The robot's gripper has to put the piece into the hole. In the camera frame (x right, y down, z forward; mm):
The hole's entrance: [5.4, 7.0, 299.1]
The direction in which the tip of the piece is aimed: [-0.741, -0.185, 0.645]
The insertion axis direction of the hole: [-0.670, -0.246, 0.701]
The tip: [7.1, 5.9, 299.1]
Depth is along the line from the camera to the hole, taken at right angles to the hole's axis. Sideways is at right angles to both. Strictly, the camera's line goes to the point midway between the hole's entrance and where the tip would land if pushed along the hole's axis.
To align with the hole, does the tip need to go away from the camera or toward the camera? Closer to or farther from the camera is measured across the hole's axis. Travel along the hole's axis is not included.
toward

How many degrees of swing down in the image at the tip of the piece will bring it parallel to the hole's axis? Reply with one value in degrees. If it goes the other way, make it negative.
-5

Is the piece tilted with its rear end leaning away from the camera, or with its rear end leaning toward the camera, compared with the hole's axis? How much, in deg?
4° away

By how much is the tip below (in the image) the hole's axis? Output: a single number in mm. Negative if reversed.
-1.6
